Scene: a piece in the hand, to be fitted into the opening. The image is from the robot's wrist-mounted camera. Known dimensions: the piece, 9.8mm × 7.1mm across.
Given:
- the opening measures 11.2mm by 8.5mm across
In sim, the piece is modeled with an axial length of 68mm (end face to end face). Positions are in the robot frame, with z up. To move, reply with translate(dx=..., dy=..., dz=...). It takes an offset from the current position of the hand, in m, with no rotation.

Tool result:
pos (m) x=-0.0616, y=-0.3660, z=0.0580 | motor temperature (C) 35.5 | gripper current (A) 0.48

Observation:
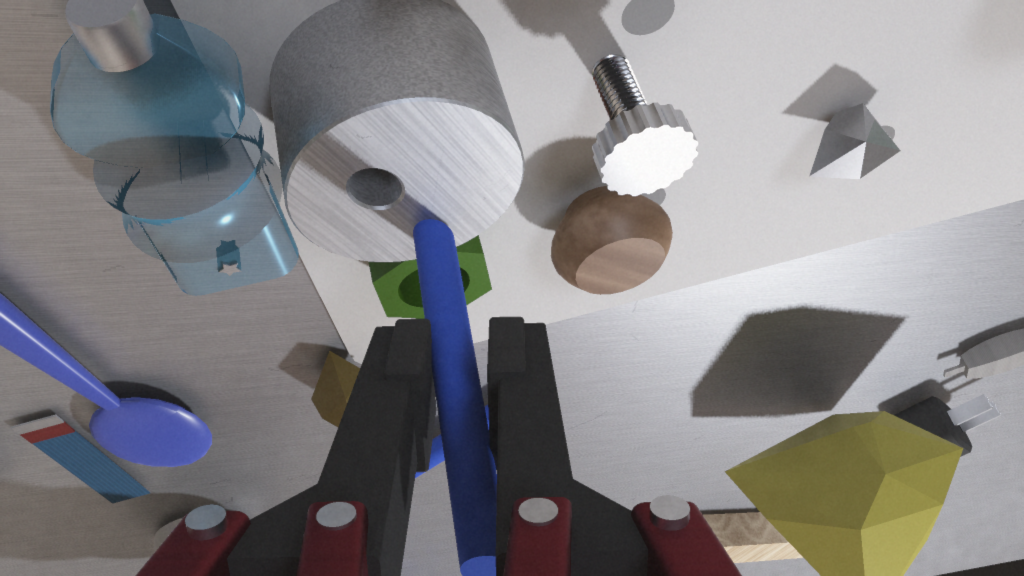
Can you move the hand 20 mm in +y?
translate(dx=0.0000, dy=0.0200, dz=0.0000)
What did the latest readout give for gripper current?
0.48 A
